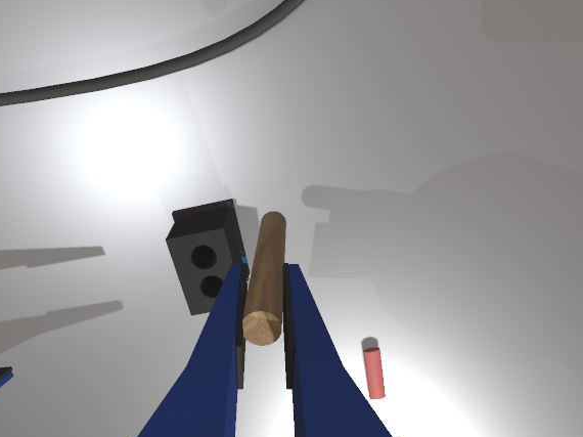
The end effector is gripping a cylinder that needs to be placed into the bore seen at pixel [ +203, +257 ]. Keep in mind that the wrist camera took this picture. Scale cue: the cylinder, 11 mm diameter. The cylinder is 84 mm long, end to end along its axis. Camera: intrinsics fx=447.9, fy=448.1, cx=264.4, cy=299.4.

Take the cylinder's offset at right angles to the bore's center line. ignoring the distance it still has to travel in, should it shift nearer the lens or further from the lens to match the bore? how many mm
further from the lens, 26.5 mm

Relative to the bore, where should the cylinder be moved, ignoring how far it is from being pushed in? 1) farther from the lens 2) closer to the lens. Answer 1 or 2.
1
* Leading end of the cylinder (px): (273, 223)
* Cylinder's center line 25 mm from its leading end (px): (271, 245)
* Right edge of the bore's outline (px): (215, 259)
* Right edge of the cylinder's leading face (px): (286, 225)
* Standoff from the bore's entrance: 12.2 mm
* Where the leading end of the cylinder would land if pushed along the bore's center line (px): (273, 214)
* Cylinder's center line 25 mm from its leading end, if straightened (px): (274, 245)
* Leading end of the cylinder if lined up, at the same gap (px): (200, 268)
